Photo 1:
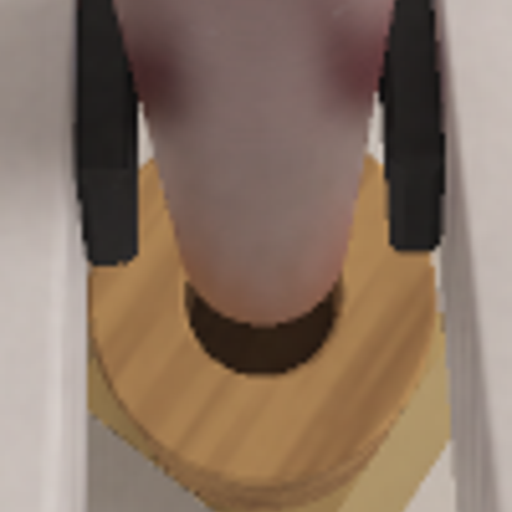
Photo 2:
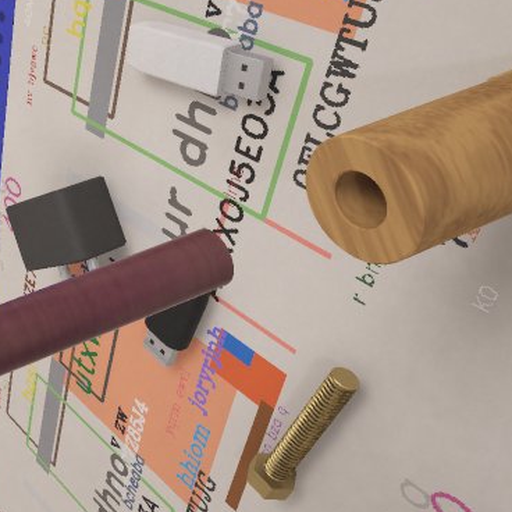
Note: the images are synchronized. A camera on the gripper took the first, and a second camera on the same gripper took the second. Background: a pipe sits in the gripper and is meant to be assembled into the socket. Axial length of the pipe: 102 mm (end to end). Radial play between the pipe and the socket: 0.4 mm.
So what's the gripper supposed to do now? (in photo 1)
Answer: It's lined up and straight, so push it straight in.
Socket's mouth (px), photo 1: [261, 293]
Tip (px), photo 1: [263, 234]
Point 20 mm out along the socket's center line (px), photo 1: [260, 258]
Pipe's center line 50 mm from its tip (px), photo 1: [258, 80]
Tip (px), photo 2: [212, 256]
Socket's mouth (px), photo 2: [358, 200]
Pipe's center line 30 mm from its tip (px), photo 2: [55, 318]
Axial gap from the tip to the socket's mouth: 31.6 mm
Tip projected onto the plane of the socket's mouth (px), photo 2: [358, 199]
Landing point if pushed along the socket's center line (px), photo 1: [265, 292]
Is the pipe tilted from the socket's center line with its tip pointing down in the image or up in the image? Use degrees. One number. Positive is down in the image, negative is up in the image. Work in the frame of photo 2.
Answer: 0.1
